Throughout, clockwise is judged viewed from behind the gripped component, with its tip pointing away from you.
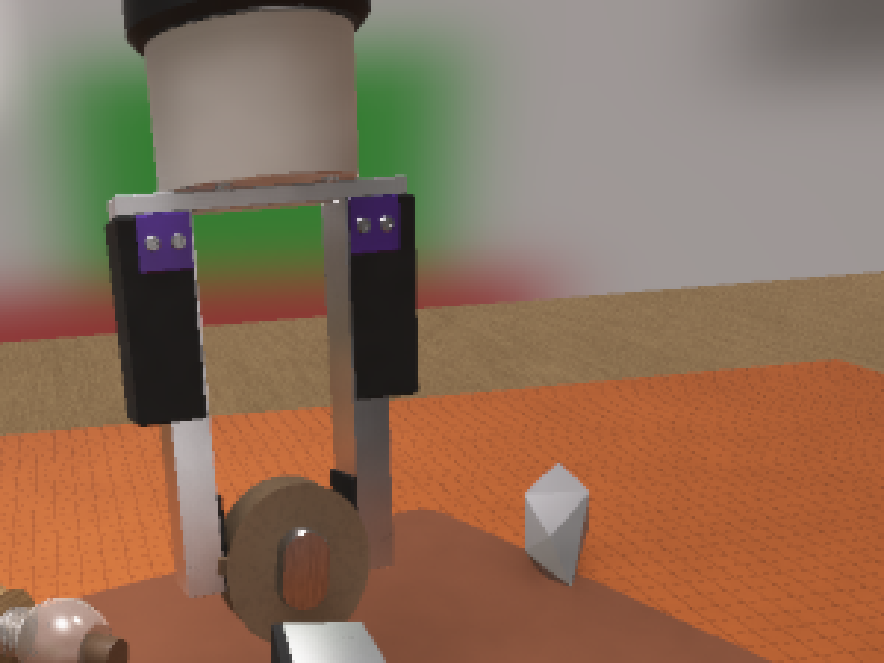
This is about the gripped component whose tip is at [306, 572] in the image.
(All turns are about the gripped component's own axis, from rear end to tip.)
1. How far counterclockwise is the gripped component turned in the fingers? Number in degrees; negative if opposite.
7

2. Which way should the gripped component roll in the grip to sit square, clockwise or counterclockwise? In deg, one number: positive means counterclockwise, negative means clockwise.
-7

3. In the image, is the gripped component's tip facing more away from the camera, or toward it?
Toward
